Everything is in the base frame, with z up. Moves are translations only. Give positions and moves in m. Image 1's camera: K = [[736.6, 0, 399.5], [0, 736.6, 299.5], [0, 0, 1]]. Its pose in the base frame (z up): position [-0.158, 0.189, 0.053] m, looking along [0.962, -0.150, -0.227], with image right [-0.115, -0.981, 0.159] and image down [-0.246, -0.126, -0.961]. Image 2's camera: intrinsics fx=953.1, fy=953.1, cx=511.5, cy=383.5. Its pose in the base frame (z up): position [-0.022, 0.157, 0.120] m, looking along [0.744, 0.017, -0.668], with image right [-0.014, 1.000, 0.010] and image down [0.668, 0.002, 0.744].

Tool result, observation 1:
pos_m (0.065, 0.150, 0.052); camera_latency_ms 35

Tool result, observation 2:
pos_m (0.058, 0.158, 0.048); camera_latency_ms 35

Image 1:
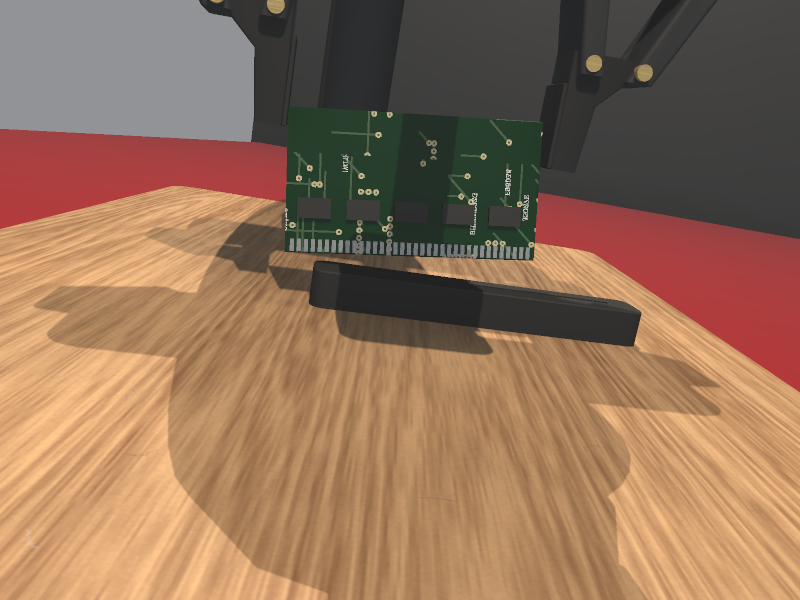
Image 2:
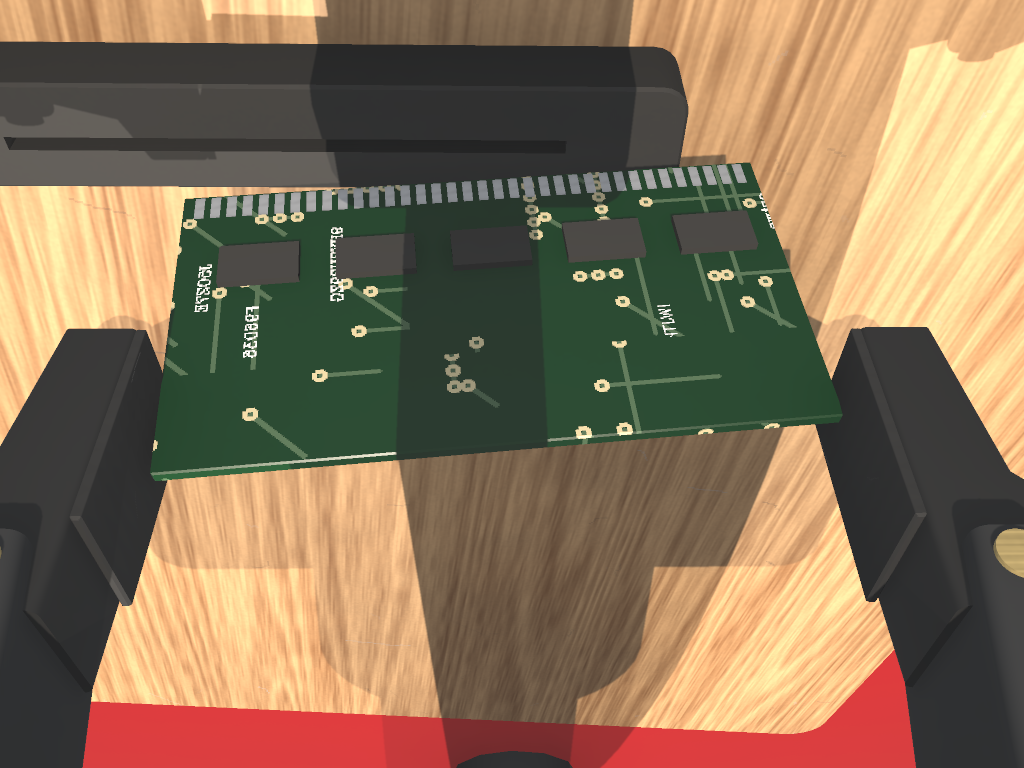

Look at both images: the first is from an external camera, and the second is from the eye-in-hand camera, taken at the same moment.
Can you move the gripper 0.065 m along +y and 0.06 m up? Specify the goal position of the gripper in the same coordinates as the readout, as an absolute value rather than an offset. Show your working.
Now at (0.058, 0.158, 0.048)
Move by (0.000, 0.065, 0.060)
x: 0.058 + 0.000 = 0.058
y: 0.158 + 0.065 = 0.223
z: 0.048 + 0.060 = 0.108
=> (0.058, 0.223, 0.108)
